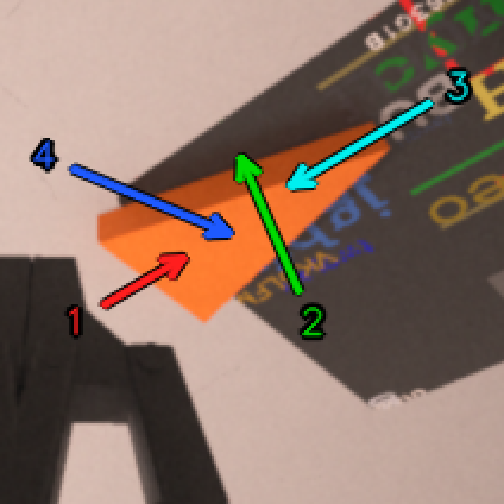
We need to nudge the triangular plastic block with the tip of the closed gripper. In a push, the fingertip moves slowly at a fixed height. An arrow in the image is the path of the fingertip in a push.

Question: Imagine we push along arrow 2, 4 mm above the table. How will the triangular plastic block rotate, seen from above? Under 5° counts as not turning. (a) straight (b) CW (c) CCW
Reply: c
